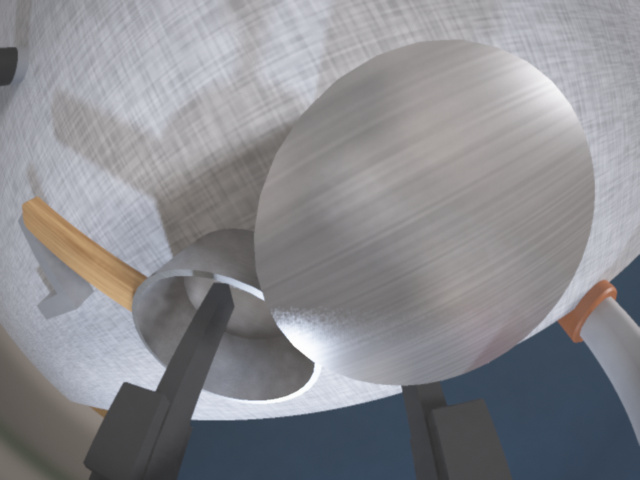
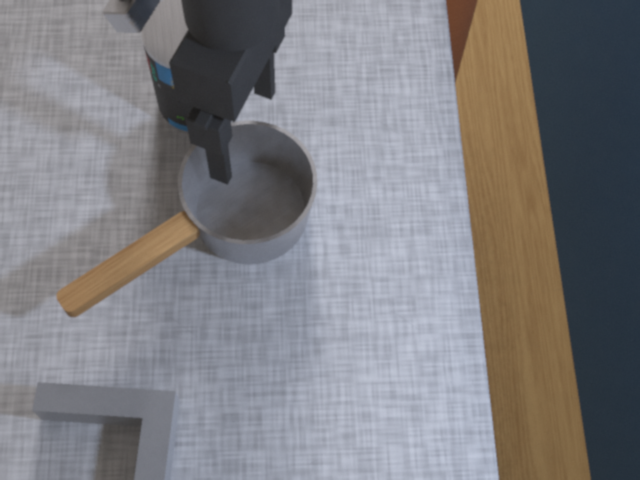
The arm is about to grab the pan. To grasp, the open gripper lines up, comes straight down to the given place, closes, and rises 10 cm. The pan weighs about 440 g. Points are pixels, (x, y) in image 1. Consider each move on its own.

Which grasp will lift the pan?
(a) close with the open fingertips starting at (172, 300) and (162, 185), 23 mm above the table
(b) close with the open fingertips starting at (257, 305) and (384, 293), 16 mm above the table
(b)
